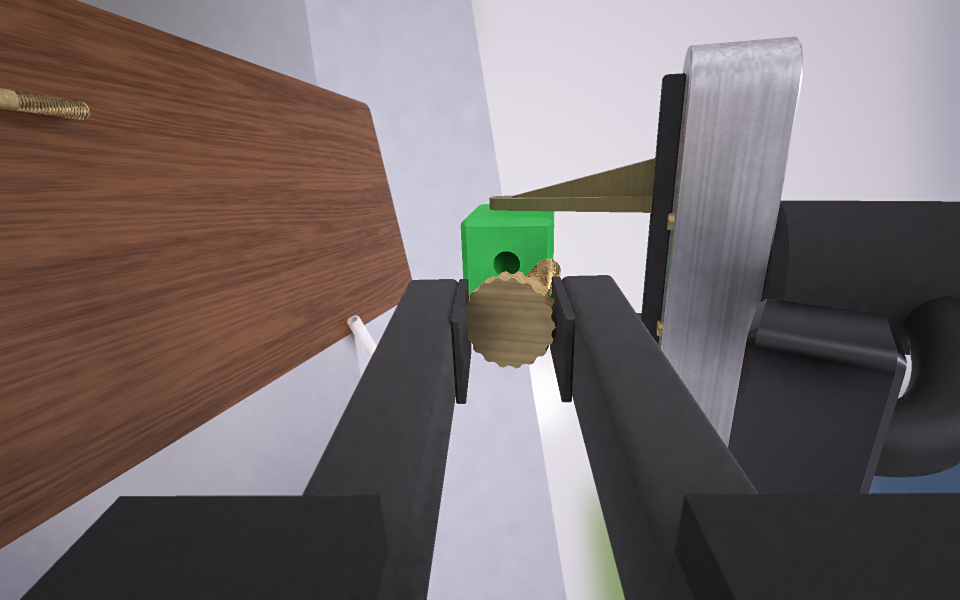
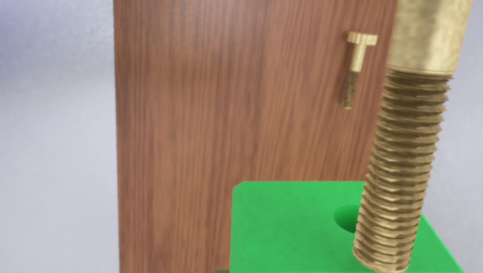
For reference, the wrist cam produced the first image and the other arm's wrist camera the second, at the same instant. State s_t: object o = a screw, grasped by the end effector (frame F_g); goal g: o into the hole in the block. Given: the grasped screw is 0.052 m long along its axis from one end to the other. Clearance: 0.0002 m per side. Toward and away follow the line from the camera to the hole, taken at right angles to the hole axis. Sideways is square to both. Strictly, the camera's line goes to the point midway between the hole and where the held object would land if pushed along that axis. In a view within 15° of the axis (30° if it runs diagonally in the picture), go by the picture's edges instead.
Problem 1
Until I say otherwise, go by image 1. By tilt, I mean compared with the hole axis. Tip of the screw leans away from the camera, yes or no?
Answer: Yes
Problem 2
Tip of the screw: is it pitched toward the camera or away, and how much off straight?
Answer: Away, 2°
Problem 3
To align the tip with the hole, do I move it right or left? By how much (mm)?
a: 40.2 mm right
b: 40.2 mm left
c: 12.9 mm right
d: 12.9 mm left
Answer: d
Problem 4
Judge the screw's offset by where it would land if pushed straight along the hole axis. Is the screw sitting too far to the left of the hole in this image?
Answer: No
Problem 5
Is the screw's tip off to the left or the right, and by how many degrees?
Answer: The right, 9°
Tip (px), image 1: [548, 270]
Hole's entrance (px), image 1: [506, 264]
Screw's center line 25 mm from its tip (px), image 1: [532, 291]
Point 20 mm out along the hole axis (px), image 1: [499, 283]
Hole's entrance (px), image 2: [357, 219]
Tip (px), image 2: [379, 257]
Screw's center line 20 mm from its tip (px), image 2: [407, 124]
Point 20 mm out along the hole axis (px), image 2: [375, 116]
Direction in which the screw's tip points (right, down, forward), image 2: [-0.07, 0.95, 0.30]
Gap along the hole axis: 3.4 mm
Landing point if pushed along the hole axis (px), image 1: [548, 267]
